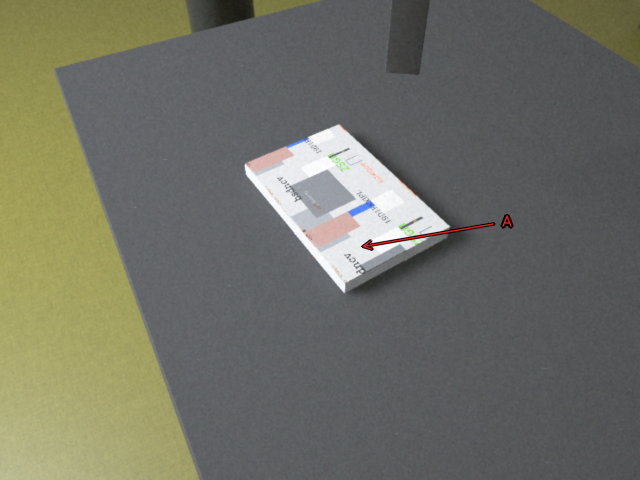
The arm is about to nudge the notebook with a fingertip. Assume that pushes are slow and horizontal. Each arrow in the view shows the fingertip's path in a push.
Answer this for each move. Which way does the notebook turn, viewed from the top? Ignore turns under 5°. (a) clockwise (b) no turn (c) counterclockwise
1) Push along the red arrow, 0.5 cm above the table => a
